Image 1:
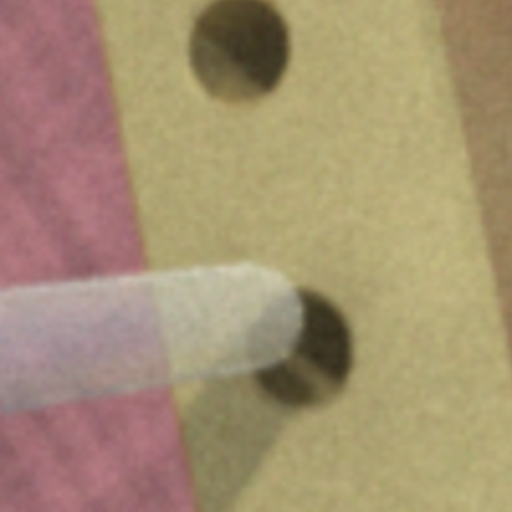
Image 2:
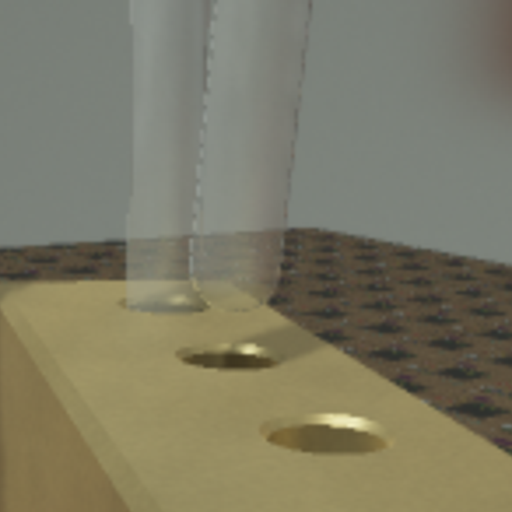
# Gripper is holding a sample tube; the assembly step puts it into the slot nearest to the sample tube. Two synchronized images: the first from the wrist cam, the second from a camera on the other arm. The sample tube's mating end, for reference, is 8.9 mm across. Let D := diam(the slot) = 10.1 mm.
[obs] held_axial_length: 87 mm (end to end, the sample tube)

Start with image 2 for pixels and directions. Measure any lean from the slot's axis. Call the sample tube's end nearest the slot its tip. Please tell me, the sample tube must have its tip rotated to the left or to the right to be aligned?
To the right.
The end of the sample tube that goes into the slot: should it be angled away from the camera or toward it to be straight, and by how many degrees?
Away from the camera, 2°
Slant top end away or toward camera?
toward
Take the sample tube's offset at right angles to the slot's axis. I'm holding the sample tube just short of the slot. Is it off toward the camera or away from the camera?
It's off toward the camera.
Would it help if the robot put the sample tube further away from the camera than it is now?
Yes
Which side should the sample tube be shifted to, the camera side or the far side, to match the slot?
The far side, 3.7 mm.
